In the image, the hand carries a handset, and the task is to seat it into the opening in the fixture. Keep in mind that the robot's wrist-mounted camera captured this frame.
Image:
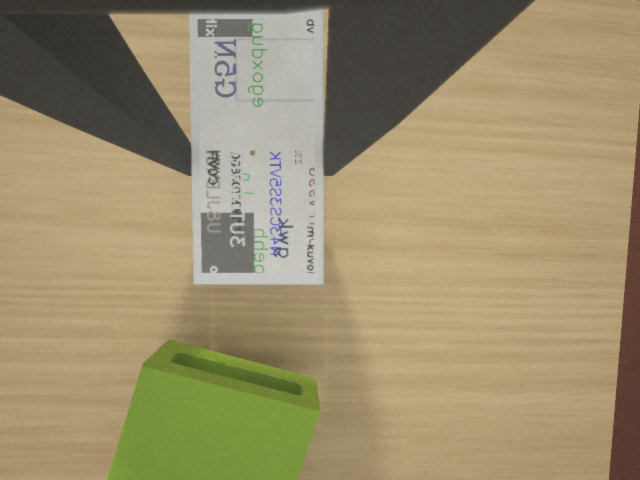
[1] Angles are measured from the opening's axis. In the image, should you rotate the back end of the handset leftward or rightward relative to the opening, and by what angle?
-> Rightward, 18°

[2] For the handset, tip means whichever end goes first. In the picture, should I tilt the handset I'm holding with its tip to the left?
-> Yes

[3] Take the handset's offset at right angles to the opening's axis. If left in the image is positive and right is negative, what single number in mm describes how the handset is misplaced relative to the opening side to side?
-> +2.8 mm
